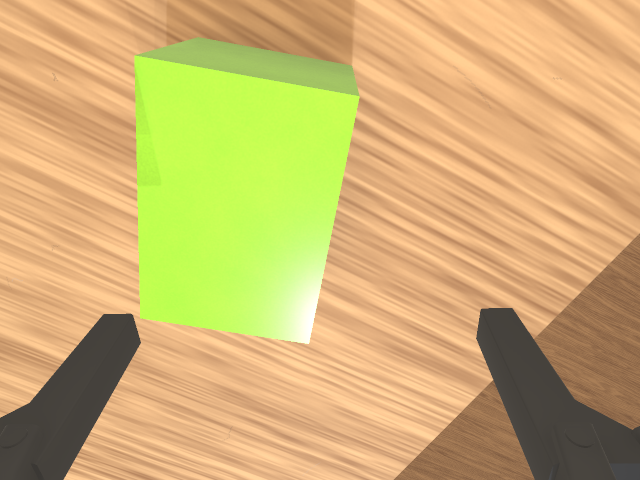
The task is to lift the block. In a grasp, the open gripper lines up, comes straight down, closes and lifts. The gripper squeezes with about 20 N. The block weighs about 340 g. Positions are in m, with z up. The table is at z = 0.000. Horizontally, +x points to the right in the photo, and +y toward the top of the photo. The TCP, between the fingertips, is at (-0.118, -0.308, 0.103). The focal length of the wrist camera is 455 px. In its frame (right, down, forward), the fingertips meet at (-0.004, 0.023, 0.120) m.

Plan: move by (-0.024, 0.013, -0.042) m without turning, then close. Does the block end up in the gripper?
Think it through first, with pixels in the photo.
Open fingertips: (108, 217) and (376, 211)
Their height above the table: 0.062 m
Way in: clear.
The fingers overlap it by 0.004 m from their tips.
Width at the pads: 0.065 m
Once gripped, the pads press on it about 10° from head-on.
Weight: about 340 g
Center of mass: (251, 185), 0.001 m horizontally from the middle of where it's gripped
The pads can hold that.
Answer: Yes

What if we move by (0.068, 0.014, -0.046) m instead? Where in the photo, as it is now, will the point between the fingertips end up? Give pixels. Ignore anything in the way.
(517, 209)

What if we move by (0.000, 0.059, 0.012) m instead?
(295, 110)

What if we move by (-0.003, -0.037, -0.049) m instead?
(307, 322)
